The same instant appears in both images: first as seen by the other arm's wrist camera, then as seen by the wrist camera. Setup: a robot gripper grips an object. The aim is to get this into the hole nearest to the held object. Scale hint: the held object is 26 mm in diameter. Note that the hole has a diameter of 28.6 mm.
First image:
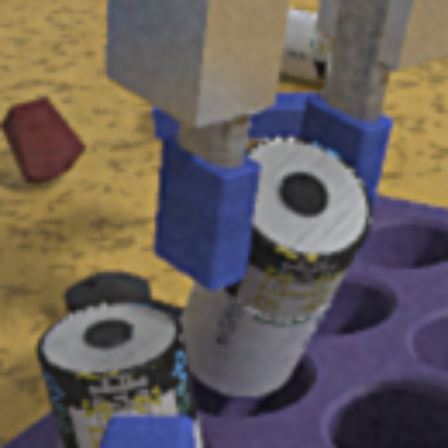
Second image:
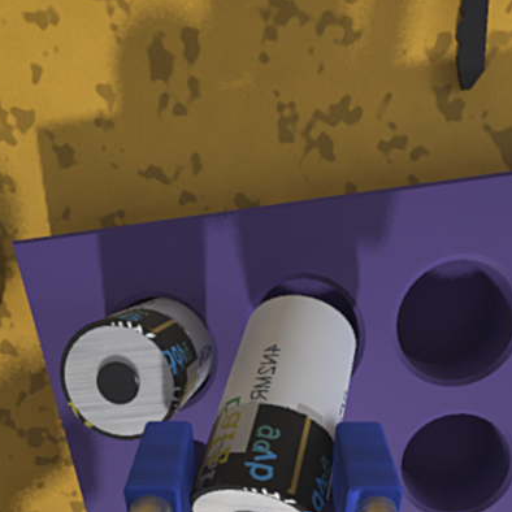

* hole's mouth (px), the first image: [246, 377]
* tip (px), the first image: [237, 344]
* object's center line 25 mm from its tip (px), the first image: [266, 278]
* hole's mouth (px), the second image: [302, 339]
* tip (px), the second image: [300, 339]
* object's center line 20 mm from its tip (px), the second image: [283, 403]
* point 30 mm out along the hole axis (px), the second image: [296, 365]
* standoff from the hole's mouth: 8 mm
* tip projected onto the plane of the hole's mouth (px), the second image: [301, 334]
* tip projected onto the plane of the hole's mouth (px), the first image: [241, 376]
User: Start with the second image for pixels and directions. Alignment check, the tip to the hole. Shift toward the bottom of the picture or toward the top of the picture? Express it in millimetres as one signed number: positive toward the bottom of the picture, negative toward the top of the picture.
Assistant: 1
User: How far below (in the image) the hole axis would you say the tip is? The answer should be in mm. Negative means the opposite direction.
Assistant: -1
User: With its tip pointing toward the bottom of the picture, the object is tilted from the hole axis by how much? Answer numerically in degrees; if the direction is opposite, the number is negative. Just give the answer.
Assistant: -33
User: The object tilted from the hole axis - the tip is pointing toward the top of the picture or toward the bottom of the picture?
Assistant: up
